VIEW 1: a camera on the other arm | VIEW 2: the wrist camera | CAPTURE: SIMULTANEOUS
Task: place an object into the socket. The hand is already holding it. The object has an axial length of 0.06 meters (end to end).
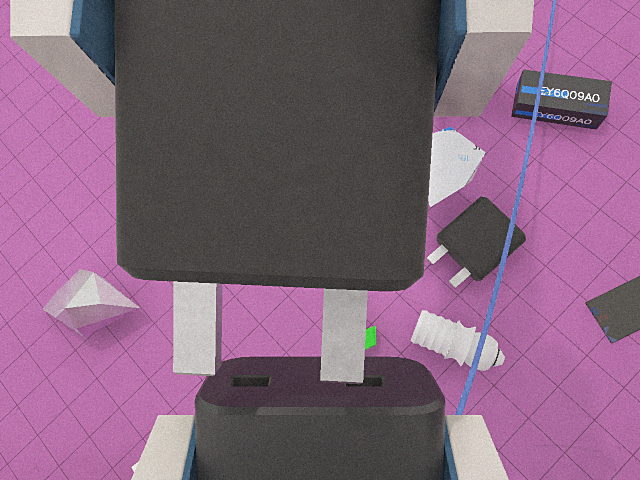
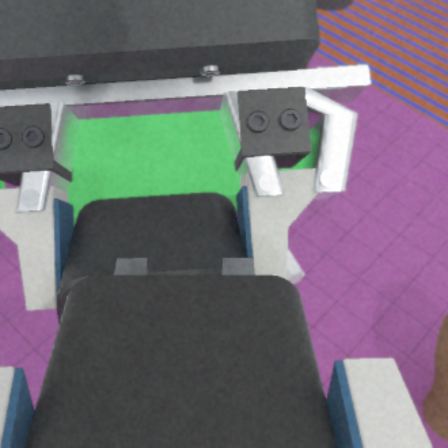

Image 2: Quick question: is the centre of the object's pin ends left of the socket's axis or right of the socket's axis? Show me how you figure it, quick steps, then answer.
Tip at [184, 265], socket at [166, 319]
Gap along the axis ≈ 8.9 mm
Pushed straight in, it lands at [183, 243]
Its miss has a component of 19.1 px right
Scale that way ≈ 4.4 px/mm
Offset = 19.1 / 4.4 = 4.3 mm
Answer: Right
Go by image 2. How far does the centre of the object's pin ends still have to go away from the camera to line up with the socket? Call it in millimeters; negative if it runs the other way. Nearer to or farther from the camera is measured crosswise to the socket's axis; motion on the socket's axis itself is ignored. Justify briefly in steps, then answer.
Image 2: tip at [184, 265], socket at [166, 319]
Image 1: tip at [269, 375], socket at [307, 380]
Let g be the gap along the axis, d the offset away from image 2's camera, and s the offset to the right in image 2
s ≈ 4.3 mm
In image 2 it looks -11.1 mm out along the axis: 0.59 g + 0.81 d - 0.02 s = -11.1
In image 1 it looks 0.8 mm out along the axis: 0.93 g + 0.38 d + 0.03 s = 0.8
Solving: g = 8.9 mm, d = -20.1 mm
Answer: 20.1
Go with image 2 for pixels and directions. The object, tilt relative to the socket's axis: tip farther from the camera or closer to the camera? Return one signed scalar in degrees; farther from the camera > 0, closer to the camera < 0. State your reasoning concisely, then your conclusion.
If it were straight, the object would be seen about 32° from end-on
It's seen about 32° from end-on
Its back end leans 32 - 32 = 0°
Answer: 0
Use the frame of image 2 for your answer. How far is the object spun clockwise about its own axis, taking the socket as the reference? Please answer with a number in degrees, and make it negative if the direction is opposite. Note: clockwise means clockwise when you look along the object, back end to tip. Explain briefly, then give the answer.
Across its tip, its midline runs from [117, 265] to [252, 264]
Matched to the socket, that would run from [118, 267] to [252, 262]
So it's rolled about 3° clockwise
Answer: 3
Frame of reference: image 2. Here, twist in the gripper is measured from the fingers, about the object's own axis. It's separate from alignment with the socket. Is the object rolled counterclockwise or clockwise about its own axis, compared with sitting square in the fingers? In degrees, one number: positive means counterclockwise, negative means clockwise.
0
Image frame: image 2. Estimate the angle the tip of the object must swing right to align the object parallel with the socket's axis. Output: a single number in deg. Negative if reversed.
-2
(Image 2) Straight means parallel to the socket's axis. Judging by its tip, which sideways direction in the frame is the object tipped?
Right
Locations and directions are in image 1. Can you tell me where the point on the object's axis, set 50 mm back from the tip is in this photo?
[278, 33]
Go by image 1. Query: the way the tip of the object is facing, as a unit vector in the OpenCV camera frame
[-0.04, 0.99, 0.12]
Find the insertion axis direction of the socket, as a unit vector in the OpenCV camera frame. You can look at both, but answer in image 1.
[0.00, 0.99, 0.12]
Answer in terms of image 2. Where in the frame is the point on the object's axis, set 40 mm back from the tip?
[182, 402]
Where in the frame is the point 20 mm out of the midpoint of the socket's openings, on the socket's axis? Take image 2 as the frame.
[166, 379]
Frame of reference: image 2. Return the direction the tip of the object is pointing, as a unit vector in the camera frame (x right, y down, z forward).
[0.02, -0.35, 0.94]
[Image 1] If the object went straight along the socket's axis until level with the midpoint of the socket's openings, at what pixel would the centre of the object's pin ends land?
[269, 431]
